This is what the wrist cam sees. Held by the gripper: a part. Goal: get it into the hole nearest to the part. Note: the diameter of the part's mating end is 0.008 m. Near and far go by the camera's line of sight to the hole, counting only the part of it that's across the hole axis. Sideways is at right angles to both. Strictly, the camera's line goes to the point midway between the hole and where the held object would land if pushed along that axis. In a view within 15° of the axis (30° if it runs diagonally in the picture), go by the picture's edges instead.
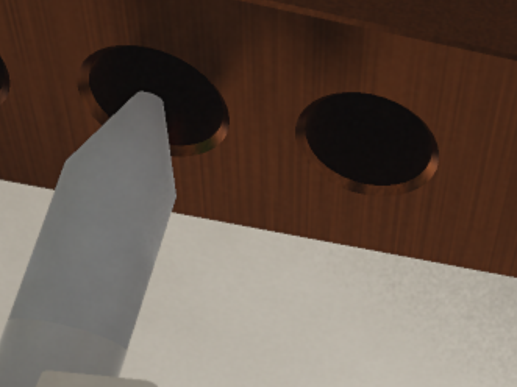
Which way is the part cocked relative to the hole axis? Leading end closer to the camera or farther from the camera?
Closer
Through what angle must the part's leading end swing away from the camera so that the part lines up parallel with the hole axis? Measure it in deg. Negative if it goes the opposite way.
18.6
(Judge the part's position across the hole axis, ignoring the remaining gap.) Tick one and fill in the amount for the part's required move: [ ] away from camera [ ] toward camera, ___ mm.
Away from camera, 1 mm
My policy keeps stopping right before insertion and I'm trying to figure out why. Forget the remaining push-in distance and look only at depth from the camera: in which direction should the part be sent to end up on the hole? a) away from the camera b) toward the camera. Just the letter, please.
a
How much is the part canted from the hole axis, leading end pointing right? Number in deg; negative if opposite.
-5.6
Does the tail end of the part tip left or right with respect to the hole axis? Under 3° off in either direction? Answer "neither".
Right
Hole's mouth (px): [154, 103]
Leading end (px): [149, 98]
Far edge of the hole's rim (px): [136, 141]
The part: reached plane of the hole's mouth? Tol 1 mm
Yes
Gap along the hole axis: 0 mm
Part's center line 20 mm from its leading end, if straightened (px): [52, 300]
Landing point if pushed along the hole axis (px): [151, 94]
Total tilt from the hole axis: 19.4°
